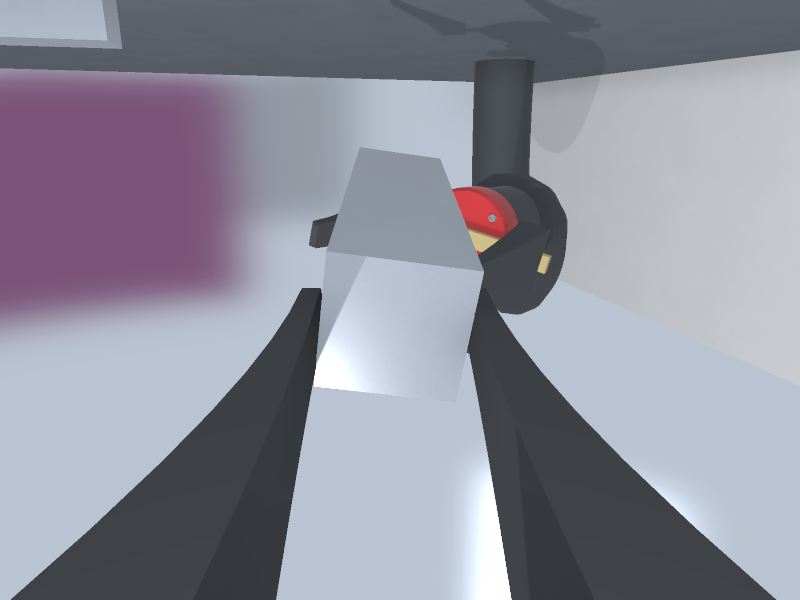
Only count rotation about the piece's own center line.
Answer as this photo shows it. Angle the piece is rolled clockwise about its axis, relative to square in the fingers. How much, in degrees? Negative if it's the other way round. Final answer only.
7.8
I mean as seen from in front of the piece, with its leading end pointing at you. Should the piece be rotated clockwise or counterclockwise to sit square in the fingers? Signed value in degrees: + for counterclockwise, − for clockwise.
-7.8
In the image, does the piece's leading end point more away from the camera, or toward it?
away
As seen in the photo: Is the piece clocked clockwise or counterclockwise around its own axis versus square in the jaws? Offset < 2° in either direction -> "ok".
clockwise
